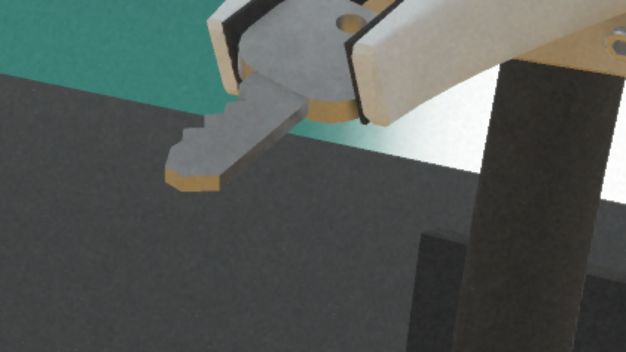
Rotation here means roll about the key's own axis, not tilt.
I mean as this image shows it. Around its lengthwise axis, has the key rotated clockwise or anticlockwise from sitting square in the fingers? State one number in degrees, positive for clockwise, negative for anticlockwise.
19
